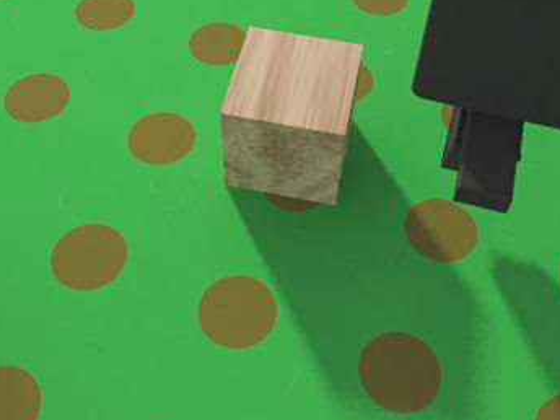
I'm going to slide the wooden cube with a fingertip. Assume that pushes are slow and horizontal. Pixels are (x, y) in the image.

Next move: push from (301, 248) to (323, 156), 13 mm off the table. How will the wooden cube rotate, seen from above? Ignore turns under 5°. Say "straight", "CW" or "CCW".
CCW
